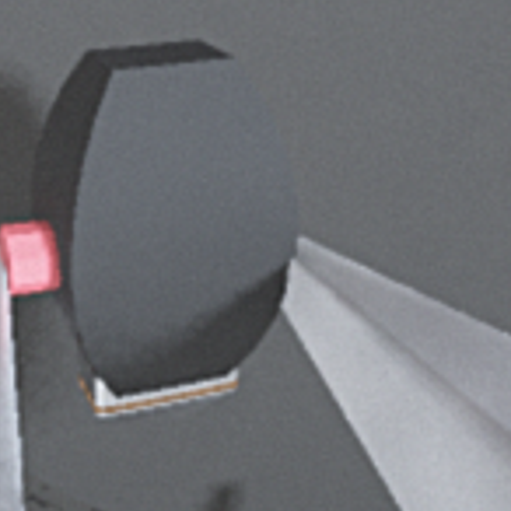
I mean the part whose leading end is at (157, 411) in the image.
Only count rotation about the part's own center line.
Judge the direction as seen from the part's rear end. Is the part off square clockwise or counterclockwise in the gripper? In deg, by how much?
10 deg counterclockwise

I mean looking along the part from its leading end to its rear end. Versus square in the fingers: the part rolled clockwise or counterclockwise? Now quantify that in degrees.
10 deg clockwise

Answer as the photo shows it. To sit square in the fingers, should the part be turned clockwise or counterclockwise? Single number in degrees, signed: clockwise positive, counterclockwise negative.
10

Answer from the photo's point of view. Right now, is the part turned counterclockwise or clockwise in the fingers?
counterclockwise
